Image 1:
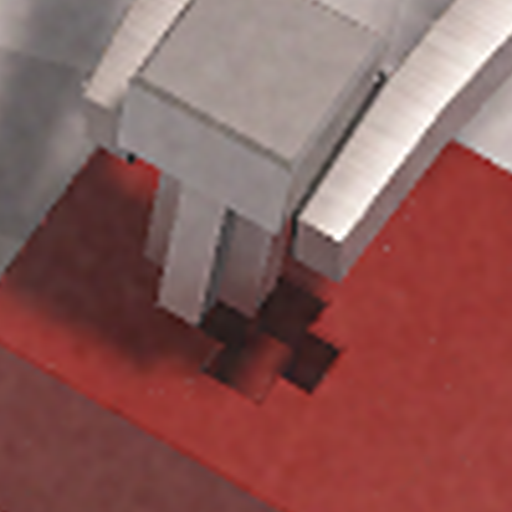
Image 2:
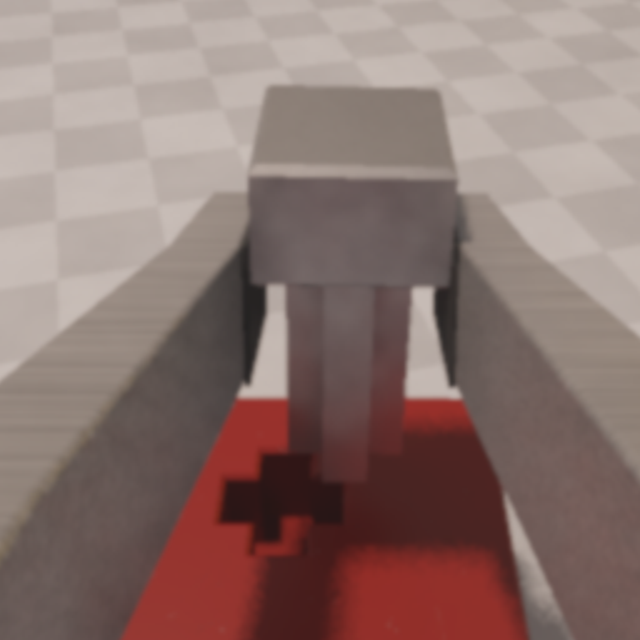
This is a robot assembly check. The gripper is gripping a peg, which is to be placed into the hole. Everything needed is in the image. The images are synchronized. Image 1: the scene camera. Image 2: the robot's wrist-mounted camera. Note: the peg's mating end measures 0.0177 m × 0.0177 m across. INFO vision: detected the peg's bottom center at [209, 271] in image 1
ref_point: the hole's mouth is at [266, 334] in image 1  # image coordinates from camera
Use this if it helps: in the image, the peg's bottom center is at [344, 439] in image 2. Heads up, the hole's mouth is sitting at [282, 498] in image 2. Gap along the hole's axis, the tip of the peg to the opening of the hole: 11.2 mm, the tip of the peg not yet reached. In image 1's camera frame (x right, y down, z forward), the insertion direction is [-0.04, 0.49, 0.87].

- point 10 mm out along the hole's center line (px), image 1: [277, 299]
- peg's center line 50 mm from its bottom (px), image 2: [352, 167]
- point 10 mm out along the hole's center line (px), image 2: [280, 455]
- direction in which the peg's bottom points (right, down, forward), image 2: [-0.03, 0.88, 0.48]
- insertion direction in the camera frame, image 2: [-0.01, 0.87, 0.50]
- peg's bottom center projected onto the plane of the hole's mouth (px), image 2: [344, 487]
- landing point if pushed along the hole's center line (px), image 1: [197, 310]

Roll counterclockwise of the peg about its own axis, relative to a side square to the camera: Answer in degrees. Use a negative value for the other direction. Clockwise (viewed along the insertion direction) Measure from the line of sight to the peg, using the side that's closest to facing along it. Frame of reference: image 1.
-19

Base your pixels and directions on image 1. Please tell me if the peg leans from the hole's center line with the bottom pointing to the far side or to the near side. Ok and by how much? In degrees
far side, 1°

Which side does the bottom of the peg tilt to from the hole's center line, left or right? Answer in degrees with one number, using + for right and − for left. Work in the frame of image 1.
1

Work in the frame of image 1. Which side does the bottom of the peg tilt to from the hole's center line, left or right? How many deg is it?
right, 1°

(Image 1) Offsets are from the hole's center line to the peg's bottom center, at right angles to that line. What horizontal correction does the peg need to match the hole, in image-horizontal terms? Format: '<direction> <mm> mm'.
right 10.3 mm

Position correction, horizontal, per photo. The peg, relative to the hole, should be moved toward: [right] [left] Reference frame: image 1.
Right

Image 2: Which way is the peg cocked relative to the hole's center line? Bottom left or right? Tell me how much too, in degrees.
left, 1°

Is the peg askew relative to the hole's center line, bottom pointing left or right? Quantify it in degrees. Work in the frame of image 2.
left, 1°
